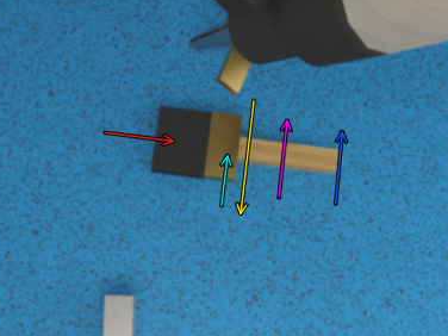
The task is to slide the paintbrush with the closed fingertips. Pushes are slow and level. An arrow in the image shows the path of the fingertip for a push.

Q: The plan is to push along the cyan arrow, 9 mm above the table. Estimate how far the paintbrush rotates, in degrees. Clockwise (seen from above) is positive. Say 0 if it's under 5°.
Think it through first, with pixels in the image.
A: The push goes from (221, 205) to (227, 155).
In the image, it goes mostly up.
The center of mass is at (228, 148).
The push's line passes through the center of mass.
Pushing up, through the center of mass, slides it with almost no turn.
Answer: 0
